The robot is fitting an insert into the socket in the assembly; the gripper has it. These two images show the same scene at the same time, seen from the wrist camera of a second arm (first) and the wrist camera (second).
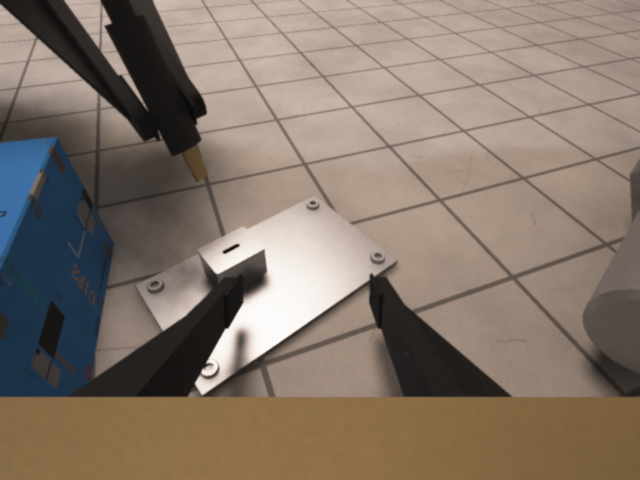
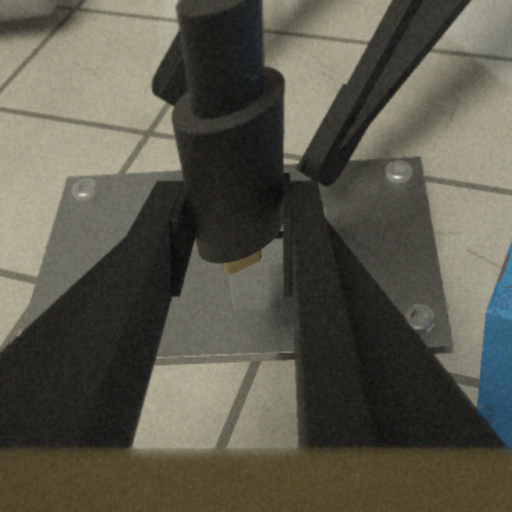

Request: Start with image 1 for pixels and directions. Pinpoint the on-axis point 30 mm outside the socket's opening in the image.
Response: x=215, y=177
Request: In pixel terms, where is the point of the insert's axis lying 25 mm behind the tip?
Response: x=167, y=107
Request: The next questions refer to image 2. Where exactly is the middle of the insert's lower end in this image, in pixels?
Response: x=243, y=264
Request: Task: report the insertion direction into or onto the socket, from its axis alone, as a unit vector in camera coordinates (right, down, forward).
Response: [0.09, 0.78, 0.62]
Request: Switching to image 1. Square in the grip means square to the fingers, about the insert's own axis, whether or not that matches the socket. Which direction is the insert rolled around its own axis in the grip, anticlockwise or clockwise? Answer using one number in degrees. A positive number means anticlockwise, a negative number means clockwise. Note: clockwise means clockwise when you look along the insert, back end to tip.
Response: 28
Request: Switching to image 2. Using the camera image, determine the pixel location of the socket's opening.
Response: x=276, y=235
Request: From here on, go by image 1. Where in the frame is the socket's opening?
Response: x=231, y=248
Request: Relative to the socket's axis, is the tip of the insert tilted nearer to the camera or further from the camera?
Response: nearer
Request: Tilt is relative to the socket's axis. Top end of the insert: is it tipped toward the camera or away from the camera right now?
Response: away
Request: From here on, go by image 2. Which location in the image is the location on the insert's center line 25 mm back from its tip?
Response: x=237, y=195
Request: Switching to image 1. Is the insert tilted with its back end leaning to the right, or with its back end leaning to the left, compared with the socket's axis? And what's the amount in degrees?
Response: 12° left
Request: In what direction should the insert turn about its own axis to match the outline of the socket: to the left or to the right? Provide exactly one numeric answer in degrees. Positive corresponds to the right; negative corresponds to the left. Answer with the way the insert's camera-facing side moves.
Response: -28
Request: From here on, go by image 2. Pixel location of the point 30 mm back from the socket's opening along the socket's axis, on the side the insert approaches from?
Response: x=260, y=113
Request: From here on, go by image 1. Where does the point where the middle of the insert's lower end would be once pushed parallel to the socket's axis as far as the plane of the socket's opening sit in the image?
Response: x=211, y=213
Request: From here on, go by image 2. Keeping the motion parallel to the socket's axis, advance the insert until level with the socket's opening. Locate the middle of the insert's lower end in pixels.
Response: x=254, y=327
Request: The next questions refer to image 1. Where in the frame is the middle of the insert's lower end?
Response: x=202, y=178
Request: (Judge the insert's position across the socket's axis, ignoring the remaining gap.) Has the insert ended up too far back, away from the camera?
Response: Yes
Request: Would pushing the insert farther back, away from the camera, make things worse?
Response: Yes
